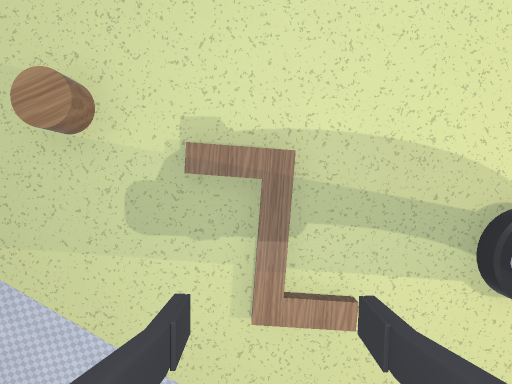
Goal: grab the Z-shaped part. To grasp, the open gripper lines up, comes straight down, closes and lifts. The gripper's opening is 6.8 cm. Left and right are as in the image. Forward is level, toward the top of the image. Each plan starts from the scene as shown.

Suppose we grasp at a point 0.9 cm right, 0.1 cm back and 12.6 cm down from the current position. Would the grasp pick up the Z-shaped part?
Yes.

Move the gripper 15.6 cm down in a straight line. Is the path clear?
No

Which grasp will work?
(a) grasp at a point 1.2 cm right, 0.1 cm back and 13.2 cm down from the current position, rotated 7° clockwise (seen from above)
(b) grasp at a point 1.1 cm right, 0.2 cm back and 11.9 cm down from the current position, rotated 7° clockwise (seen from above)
(a)

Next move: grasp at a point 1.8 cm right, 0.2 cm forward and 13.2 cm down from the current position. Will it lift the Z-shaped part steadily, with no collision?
Yes

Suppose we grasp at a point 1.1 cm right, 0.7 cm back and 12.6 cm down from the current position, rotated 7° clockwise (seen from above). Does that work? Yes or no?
Yes

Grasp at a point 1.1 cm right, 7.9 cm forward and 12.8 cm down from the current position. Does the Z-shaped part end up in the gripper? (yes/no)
no

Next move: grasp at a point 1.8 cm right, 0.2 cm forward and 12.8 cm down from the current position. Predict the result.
It's held firmly, and lifts cleanly.

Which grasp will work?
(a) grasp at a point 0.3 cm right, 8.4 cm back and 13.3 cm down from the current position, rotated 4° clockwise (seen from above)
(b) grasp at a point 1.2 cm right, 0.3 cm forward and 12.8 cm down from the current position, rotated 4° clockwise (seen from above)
(b)
